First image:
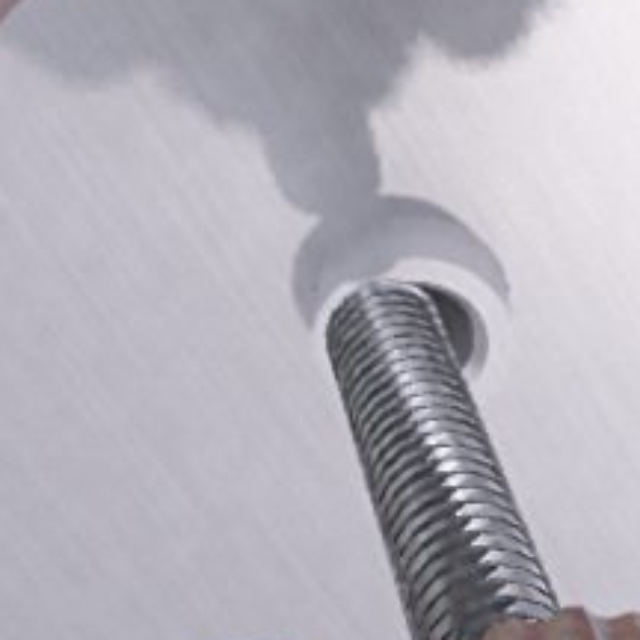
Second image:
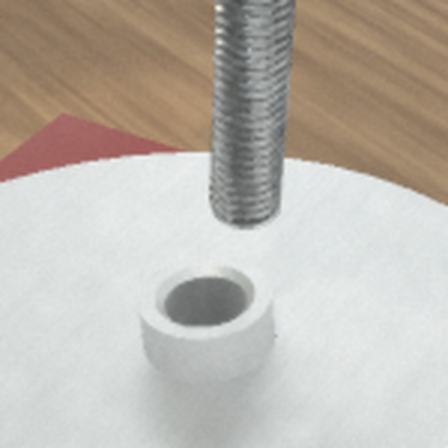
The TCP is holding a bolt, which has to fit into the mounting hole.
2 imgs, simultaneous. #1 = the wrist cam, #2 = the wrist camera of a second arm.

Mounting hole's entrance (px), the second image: (204, 295)
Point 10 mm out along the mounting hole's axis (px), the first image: (413, 411)
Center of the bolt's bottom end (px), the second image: (245, 206)
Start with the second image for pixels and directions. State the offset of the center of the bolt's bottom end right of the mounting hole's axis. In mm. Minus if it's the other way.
7
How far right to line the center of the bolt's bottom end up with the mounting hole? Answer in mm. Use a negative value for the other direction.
-7
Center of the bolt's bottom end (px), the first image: (380, 327)
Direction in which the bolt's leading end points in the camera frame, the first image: [-0.28, -0.34, 0.90]
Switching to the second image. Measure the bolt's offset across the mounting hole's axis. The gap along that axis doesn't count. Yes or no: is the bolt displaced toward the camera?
No
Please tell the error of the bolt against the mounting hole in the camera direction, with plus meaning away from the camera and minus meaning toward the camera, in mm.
+6 mm
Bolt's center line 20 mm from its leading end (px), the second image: (250, 97)
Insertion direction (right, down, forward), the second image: [0.01, 0.79, 0.62]
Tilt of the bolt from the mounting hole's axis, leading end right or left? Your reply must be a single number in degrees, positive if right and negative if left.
-5
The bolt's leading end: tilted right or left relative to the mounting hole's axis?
Left
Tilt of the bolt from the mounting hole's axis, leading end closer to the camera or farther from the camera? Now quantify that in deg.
10 degrees farther
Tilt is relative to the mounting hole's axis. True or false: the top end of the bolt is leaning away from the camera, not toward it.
False
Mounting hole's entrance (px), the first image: (413, 346)
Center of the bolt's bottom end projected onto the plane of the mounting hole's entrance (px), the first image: (382, 265)
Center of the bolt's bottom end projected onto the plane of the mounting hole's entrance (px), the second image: (250, 264)
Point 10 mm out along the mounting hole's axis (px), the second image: (198, 237)
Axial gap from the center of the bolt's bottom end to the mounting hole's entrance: 10 mm
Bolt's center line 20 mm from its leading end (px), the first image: (430, 468)
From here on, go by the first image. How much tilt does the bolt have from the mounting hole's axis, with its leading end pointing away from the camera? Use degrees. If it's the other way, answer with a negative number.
1
